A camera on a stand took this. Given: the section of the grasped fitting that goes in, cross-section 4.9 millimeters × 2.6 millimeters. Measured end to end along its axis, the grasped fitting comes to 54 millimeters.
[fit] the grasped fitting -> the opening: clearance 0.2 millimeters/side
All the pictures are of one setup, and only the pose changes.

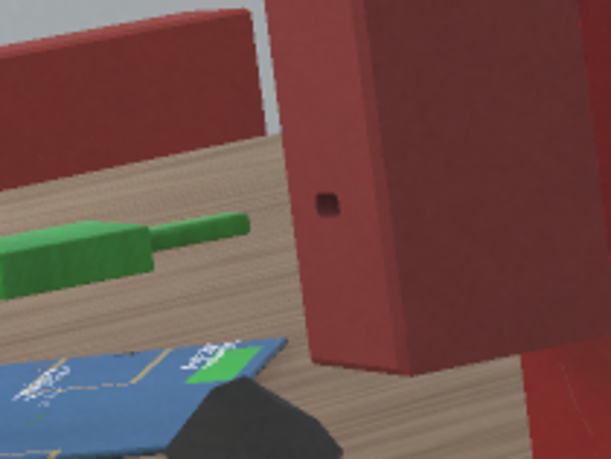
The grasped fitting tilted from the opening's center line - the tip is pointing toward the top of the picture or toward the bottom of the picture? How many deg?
0°
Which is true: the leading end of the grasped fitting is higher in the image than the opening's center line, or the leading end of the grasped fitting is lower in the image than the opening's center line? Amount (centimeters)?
Lower, 0.01 cm
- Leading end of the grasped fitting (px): (239, 222)
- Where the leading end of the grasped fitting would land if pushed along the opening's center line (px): (327, 206)

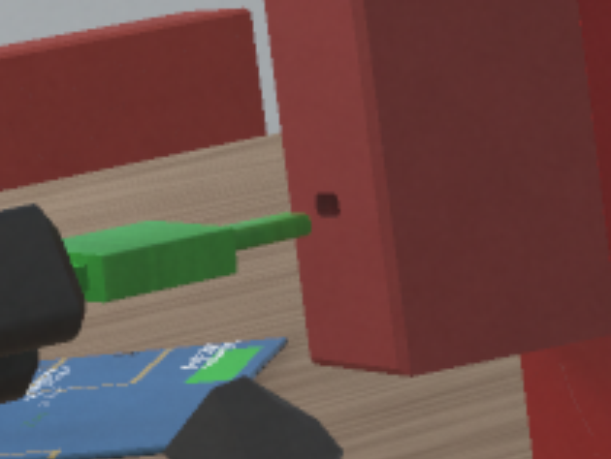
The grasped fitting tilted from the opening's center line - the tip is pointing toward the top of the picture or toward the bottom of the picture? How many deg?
Up, 1°
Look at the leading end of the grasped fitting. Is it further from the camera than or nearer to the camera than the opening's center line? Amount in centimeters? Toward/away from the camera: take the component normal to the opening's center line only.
Nearer, 0.31 cm
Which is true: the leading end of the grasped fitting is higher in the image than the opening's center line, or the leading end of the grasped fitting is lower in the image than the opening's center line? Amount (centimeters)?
Lower, 0.14 cm
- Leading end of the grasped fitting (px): (297, 223)
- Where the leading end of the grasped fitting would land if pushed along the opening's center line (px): (343, 215)

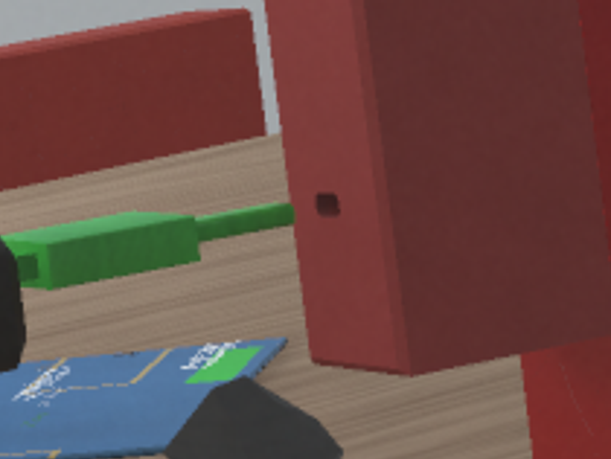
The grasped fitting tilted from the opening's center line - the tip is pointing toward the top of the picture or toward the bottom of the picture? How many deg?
0°
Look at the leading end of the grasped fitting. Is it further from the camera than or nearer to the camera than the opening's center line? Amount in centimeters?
0.00 cm
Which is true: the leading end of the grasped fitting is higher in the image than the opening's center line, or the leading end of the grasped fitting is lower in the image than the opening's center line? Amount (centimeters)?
0.00 cm
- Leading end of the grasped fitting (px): (284, 213)
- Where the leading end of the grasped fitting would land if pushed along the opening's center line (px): (327, 205)

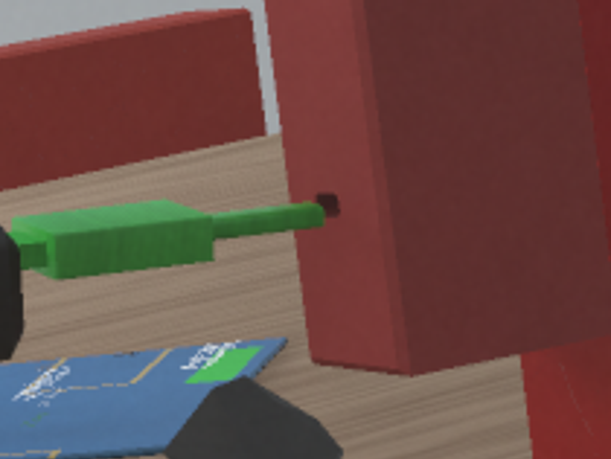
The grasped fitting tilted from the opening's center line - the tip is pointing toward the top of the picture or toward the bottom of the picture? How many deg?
Down, 4°
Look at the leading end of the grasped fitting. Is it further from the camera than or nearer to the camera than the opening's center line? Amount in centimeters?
Nearer, 0.09 cm
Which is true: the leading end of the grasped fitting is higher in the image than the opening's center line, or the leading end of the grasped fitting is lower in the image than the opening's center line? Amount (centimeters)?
Lower, 0.08 cm
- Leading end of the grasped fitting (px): (316, 214)
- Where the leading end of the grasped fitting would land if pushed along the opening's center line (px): (332, 211)

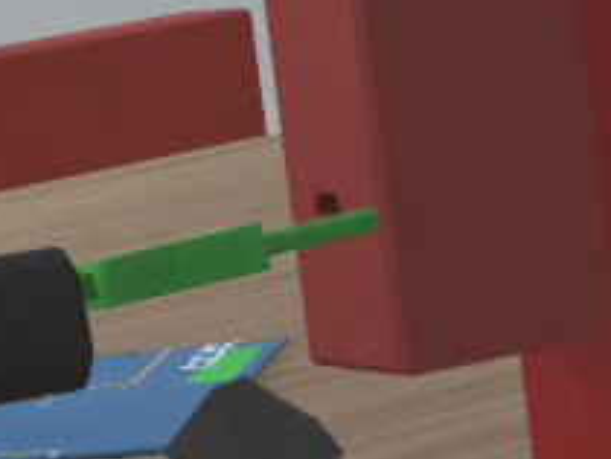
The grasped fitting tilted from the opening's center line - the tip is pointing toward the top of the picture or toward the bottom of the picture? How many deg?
Up, 2°
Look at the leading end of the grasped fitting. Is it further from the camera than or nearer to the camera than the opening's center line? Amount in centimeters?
Nearer, 2.33 cm
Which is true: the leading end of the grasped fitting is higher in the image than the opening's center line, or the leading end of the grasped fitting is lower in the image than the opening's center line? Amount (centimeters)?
Lower, 0.25 cm
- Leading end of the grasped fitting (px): (369, 219)
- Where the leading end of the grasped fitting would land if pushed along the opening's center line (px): (437, 206)
